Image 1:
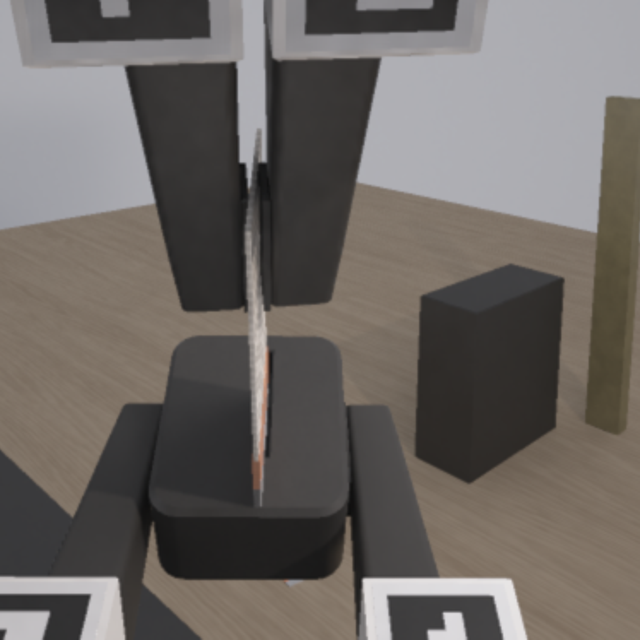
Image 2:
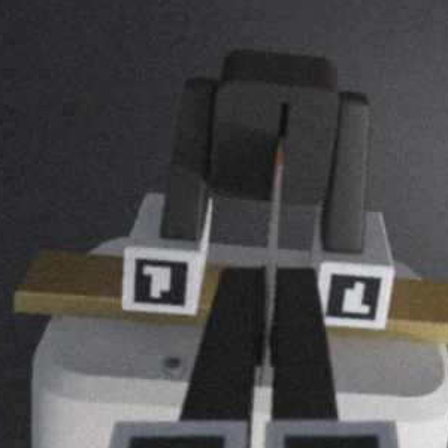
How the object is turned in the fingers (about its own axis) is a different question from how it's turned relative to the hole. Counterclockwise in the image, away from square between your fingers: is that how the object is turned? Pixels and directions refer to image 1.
No

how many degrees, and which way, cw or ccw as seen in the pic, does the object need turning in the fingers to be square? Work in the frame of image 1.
7° ccw

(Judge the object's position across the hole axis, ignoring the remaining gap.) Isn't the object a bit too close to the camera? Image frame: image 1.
Yes

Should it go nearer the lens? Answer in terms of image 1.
No

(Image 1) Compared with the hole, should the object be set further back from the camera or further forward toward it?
Further back
